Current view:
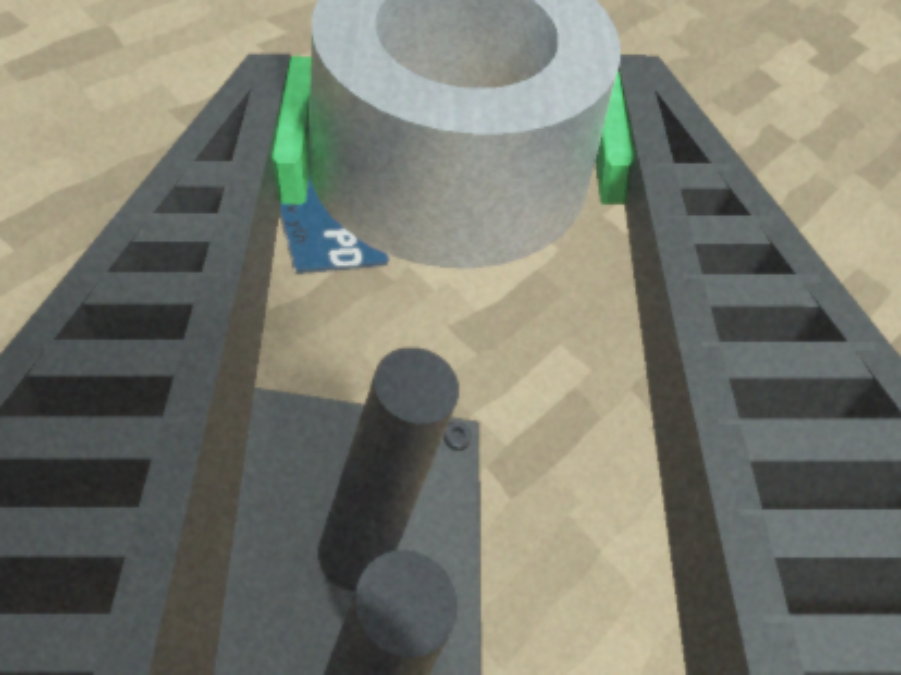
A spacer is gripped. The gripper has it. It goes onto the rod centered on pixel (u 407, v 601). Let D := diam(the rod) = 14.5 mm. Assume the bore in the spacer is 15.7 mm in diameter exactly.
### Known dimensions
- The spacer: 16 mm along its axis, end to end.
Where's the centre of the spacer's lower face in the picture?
(449, 161)
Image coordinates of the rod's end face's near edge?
(389, 652)
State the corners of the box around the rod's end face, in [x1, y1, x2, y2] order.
[355, 550, 457, 657]
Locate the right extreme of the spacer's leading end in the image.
(585, 201)
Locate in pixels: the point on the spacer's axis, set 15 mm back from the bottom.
(466, 33)
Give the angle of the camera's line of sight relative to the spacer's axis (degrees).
46.5 deg
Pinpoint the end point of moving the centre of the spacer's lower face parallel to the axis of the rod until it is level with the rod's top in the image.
(307, 589)
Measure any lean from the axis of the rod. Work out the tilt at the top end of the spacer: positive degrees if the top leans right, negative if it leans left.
-7.4°
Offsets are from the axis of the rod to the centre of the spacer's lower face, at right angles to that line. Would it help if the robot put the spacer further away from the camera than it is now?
Yes
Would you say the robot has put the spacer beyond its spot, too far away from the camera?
No
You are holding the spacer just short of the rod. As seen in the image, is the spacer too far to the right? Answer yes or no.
No
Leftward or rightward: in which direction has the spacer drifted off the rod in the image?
Leftward
